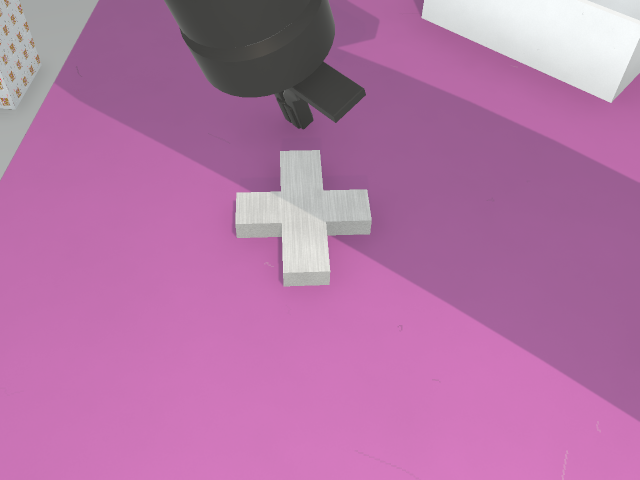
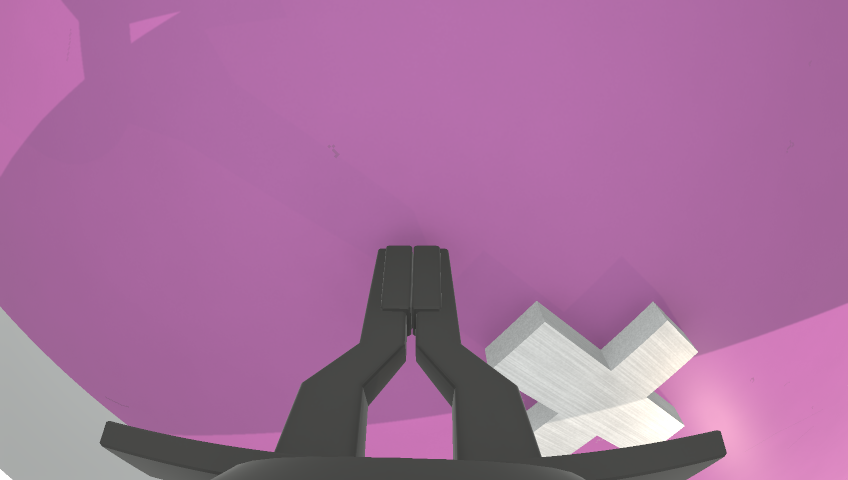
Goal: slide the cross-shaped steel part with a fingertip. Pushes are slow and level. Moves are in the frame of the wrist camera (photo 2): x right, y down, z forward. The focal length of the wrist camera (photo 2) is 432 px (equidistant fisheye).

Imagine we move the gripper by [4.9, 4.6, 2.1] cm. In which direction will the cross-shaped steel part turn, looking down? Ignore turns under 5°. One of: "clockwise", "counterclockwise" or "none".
counterclockwise
